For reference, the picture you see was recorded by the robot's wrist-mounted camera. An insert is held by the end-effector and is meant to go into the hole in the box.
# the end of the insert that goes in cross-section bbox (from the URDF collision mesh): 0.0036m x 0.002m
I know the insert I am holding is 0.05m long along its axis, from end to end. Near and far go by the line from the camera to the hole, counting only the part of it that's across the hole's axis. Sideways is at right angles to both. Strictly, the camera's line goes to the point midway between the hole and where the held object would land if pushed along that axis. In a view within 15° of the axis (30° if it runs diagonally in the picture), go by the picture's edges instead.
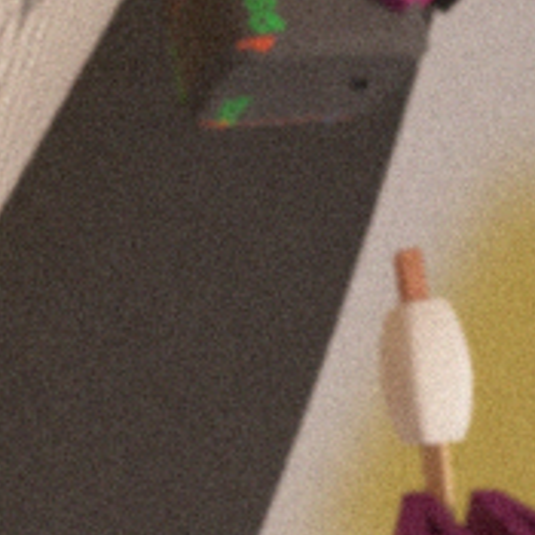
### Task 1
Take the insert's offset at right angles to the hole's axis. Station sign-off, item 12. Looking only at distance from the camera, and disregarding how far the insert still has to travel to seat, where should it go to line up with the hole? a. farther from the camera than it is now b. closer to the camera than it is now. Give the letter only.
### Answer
a

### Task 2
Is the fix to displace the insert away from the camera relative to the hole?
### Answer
Yes

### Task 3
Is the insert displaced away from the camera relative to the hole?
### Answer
No

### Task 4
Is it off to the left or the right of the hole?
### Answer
right
